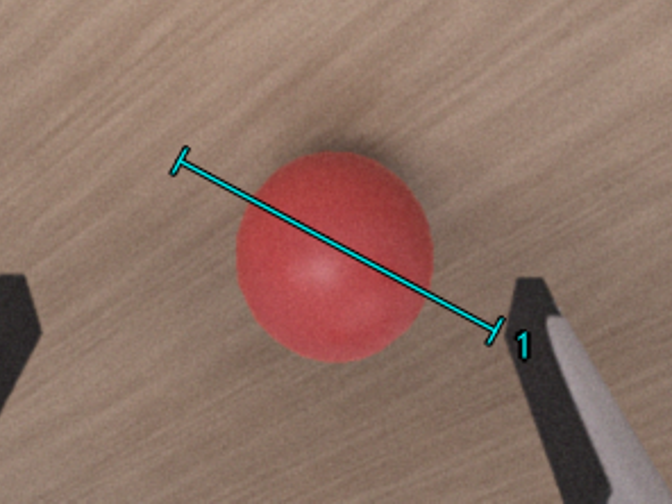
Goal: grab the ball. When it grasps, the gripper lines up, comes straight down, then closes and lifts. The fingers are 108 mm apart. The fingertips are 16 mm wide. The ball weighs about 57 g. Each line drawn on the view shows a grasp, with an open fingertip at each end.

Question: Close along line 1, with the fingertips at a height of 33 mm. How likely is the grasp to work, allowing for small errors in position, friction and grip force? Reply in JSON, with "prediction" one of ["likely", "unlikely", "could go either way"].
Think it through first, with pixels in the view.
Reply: Open fingertips: (179, 160) and (495, 330)
Way in: clear.
The fingers overlap it by 23 mm from their tips.
Width at the pads: 54 mm
Once gripped, the pads press on it about 10° from head-on.
Weight: about 57 g
Center of mass: (333, 250), 6 mm horizontally from the middle of where it's gripped
The pads can hold that.
Answer: {"prediction": "likely"}
